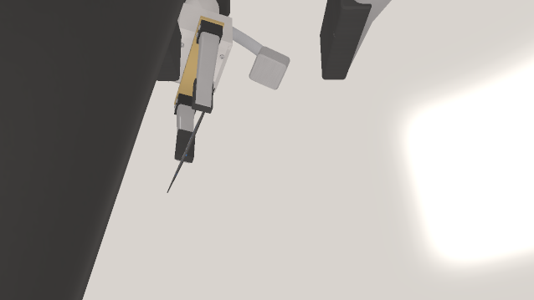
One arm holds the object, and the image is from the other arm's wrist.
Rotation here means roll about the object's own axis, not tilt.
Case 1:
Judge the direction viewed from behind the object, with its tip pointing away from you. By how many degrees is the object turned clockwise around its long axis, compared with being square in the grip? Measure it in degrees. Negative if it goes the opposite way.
-5
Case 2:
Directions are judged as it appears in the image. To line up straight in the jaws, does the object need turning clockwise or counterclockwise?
Counterclockwise
